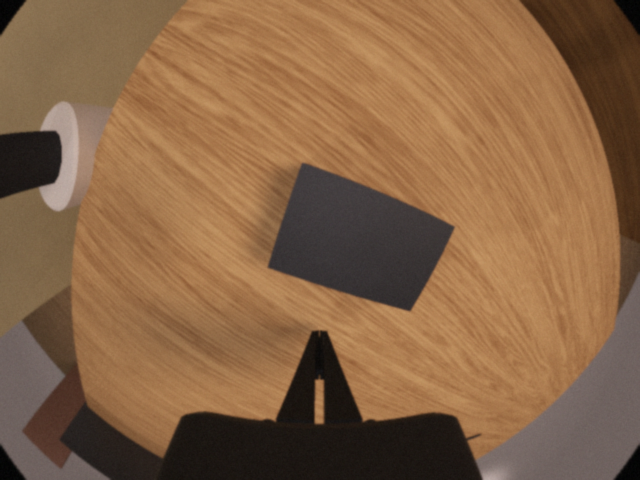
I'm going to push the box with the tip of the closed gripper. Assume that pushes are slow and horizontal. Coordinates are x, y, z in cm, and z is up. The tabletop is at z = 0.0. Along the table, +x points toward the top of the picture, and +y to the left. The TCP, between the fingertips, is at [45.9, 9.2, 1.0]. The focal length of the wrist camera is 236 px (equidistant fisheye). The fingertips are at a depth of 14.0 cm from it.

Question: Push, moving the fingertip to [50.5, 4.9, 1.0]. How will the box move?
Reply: It slides, and turns counterclockwise by about 25° (seen from above).

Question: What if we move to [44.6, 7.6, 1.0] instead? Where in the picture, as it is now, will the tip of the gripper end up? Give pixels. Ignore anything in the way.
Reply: [343, 348]
